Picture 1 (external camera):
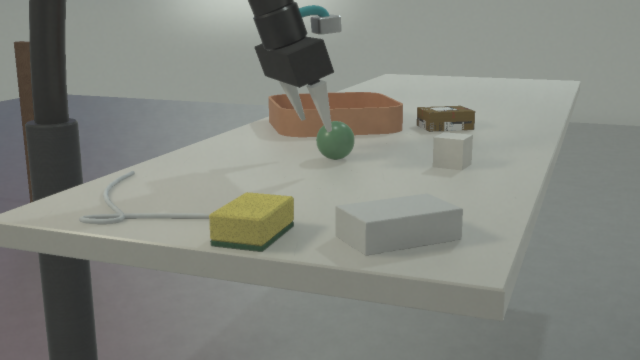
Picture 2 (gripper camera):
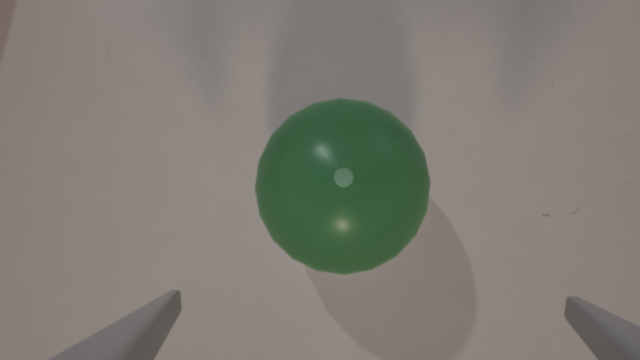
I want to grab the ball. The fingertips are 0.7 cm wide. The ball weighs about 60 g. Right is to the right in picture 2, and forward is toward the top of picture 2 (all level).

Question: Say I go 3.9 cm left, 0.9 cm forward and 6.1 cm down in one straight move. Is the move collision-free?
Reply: No.
